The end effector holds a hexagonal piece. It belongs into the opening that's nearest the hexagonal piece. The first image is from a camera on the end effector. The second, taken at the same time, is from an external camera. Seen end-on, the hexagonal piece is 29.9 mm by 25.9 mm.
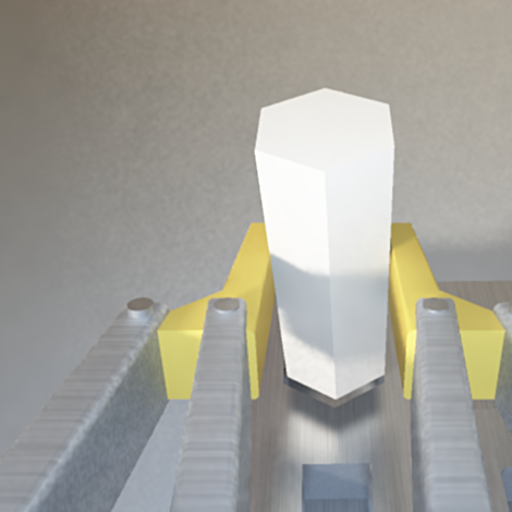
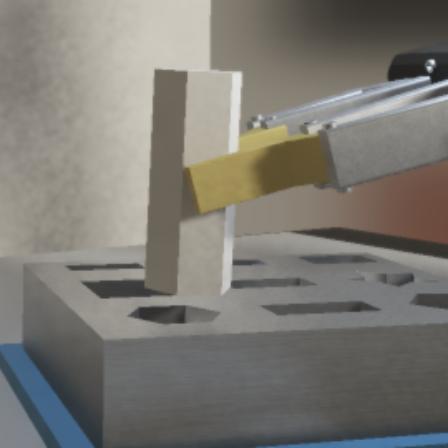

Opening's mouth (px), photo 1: [333, 359]
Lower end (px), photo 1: [335, 352]
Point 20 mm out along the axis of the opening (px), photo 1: [333, 312]
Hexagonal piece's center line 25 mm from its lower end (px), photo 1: [332, 290]
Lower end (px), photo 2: [187, 287]
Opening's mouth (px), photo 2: [174, 314]
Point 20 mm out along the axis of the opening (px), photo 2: [175, 254]
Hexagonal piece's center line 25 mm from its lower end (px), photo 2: [191, 212]
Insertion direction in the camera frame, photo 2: [-0.01, 1.00, 0.05]
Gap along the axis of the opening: 8.8 mm
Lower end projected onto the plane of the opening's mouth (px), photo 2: [187, 313]
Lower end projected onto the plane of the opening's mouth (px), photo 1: [335, 372]

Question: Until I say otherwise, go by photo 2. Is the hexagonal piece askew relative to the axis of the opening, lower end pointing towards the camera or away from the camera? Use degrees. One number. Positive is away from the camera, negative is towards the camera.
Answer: 2

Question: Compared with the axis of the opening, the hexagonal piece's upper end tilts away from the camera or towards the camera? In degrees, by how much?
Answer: 2 degrees towards

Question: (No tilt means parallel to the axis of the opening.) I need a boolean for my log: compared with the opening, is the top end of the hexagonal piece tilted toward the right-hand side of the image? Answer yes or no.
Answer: yes

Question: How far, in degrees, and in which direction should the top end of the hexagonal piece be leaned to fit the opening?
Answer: 2° to the left

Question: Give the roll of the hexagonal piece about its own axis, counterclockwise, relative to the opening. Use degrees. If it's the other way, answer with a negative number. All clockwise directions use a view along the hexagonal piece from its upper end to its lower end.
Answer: -1

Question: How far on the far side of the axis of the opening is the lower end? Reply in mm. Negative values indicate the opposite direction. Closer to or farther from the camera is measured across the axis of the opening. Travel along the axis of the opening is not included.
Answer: 1.8

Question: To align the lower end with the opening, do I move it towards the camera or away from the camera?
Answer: Towards

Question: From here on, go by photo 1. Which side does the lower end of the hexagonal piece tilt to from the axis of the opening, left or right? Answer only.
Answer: Right

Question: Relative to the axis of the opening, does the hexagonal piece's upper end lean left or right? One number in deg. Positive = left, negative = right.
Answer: 2

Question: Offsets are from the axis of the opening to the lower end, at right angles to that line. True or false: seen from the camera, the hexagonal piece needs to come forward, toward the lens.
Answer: False

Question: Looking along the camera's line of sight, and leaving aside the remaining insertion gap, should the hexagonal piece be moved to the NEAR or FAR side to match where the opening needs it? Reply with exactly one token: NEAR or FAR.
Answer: FAR
